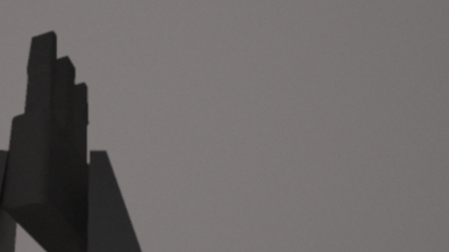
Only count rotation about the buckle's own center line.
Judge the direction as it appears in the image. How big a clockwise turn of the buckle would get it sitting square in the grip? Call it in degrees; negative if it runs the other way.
22

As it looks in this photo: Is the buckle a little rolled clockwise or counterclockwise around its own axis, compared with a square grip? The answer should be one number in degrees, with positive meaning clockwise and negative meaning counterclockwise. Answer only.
-22

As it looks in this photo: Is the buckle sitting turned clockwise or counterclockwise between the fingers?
Counterclockwise

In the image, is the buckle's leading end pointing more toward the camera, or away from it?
Away
